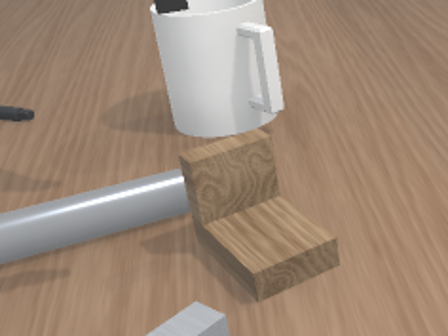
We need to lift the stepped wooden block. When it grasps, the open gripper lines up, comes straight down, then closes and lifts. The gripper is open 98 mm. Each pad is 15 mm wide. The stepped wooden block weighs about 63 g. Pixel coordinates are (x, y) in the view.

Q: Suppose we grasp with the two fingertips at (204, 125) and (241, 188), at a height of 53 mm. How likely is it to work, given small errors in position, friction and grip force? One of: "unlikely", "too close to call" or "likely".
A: likely
